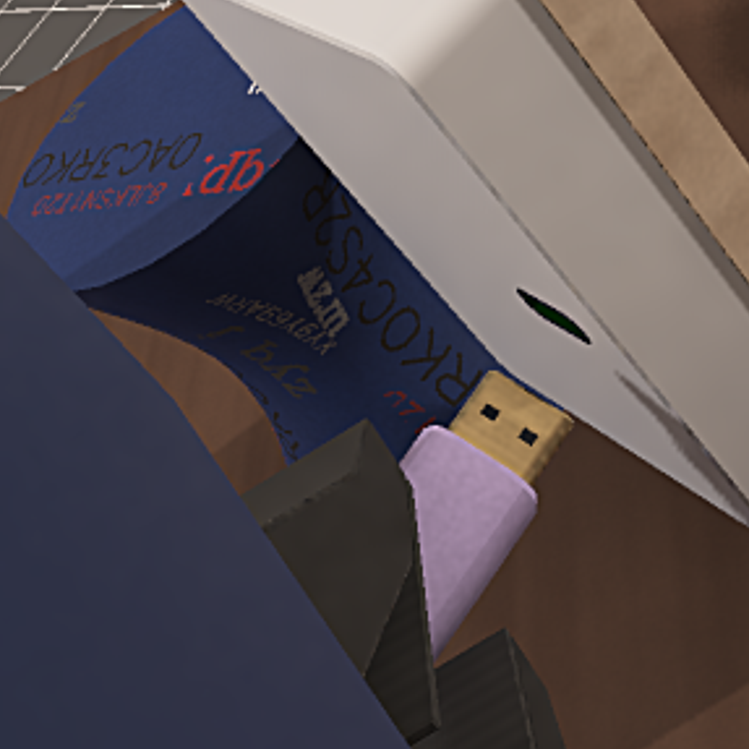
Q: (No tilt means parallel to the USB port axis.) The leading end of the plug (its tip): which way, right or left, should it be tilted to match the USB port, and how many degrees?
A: Right, 7°

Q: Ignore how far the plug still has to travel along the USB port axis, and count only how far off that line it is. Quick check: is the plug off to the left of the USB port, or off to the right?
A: It's off to the right.

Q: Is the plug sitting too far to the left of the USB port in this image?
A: No

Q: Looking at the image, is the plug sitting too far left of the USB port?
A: No

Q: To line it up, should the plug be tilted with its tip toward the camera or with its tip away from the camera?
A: Tilt it 7° with its tip toward the camera.

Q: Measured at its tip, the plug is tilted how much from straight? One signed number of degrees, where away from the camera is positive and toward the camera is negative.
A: +7°

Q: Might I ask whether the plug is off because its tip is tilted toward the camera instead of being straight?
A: No

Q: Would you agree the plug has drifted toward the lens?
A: Yes

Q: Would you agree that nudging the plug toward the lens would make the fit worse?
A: Yes
